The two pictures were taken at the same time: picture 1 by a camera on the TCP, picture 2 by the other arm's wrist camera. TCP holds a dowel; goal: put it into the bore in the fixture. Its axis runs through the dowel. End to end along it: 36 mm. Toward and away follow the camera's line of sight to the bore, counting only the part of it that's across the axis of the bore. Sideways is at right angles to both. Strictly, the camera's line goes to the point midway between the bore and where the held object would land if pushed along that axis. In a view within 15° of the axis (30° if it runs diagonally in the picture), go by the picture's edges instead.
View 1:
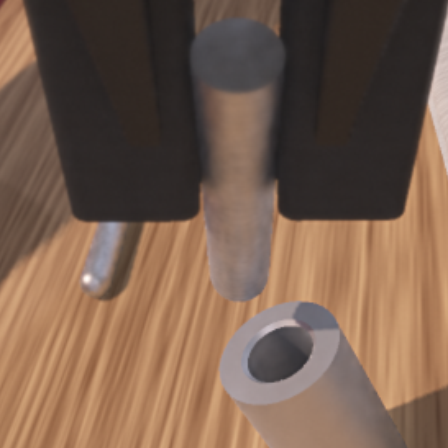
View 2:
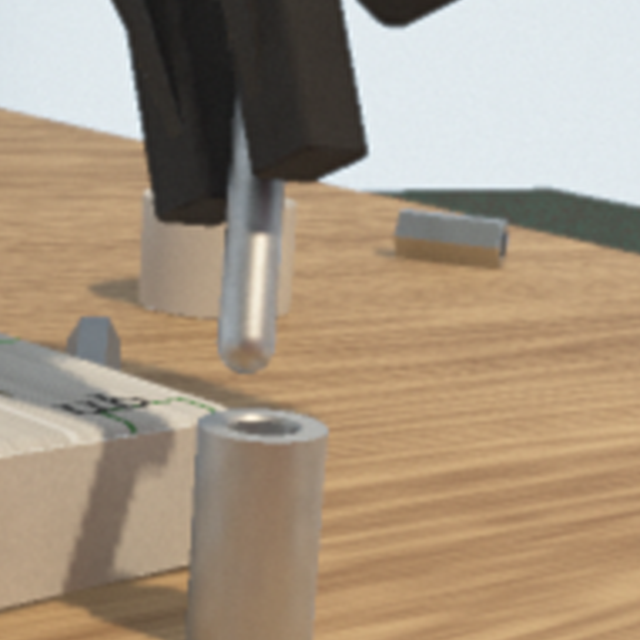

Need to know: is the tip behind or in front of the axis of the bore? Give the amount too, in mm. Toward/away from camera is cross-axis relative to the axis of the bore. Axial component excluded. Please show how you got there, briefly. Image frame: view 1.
View 1: tip at (239, 284), bore at (277, 350)
View 2: tip at (244, 371), bore at (262, 425)
Let g be the gap along the axis, d the offset away from view 1's camera, and s the offset to the right in view 1
s ≈ 0.4 mm
In view 1 it looks 8.2 mm out along the axis: 0.73 g + 0.68 d = 8.2
In view 2 it looks 5.5 mm out along the axis: 0.97 g - 0.23 d + 0.1 s = 5.5
Solving: g = 6.8 mm, d = 4.8 mm
Final answer: 4.8 mm behind
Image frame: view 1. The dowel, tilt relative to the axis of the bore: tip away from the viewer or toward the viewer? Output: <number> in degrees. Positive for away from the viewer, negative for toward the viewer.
32
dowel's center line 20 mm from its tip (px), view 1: (238, 187)
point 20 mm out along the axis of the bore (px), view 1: (190, 217)
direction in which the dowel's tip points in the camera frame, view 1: [-0.01, 0.38, 0.92]
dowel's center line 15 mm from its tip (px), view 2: (253, 241)
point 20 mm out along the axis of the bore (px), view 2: (274, 240)
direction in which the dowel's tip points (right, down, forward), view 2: [-0.04, 0.94, -0.33]
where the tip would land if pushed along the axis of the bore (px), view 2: (240, 433)
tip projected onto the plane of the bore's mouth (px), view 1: (265, 324)
